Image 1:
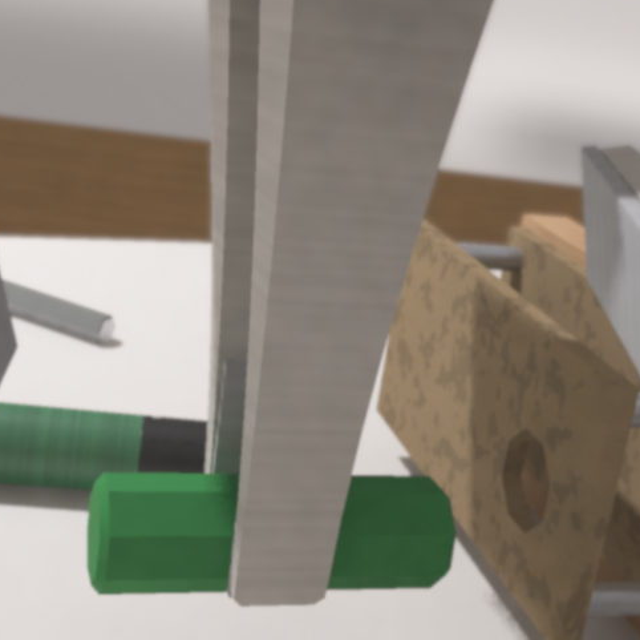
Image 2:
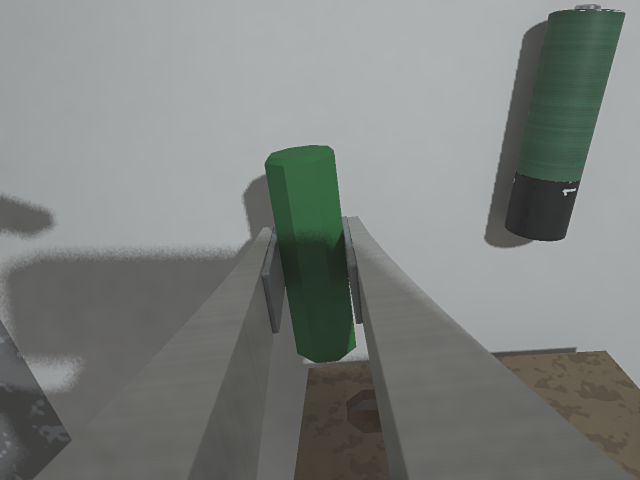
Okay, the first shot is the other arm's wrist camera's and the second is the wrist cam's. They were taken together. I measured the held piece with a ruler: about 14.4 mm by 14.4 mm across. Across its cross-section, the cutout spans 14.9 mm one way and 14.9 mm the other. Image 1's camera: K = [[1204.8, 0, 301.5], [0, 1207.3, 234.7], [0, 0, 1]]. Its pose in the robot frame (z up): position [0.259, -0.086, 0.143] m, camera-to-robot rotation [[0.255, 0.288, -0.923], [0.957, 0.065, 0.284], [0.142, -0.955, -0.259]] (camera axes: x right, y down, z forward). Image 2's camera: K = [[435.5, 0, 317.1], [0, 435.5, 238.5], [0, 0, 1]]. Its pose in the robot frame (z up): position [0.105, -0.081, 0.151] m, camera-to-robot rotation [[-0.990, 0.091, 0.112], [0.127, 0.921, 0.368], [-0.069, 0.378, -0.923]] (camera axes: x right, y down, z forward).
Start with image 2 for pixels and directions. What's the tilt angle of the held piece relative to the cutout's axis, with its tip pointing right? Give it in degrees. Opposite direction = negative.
0.0

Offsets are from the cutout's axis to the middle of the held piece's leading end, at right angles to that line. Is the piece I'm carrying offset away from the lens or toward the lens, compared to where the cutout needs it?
It's offset away from the lens.

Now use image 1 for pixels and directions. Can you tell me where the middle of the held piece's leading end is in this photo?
[437, 531]

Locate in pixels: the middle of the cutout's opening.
[525, 480]

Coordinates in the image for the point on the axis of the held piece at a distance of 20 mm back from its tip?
[303, 532]

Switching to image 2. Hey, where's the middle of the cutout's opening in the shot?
[374, 409]

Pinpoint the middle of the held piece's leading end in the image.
[327, 346]

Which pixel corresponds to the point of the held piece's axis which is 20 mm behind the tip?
[316, 275]

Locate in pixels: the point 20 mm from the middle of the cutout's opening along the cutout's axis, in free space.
[367, 344]

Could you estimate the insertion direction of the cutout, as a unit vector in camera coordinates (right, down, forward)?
[0.13, 0.92, 0.37]

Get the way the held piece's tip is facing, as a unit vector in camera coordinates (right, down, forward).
[0.13, 0.92, 0.37]

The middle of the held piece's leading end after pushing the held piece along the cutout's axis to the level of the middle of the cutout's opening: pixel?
[335, 403]

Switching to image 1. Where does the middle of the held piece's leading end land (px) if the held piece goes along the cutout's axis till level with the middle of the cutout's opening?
[551, 530]

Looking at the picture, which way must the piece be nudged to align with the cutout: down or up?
Up
